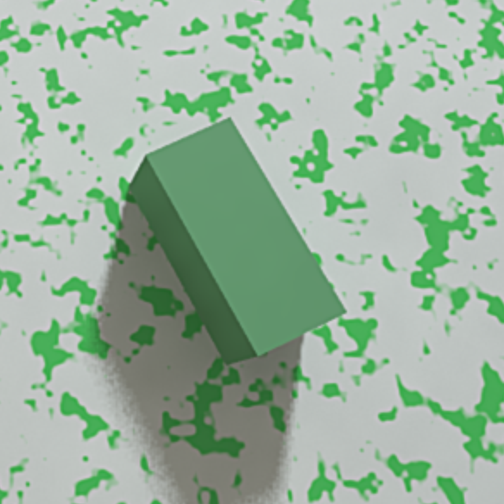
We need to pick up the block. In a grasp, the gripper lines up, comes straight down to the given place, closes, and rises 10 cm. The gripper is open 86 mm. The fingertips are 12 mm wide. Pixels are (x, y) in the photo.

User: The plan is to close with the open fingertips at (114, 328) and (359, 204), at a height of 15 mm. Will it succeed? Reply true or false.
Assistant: true
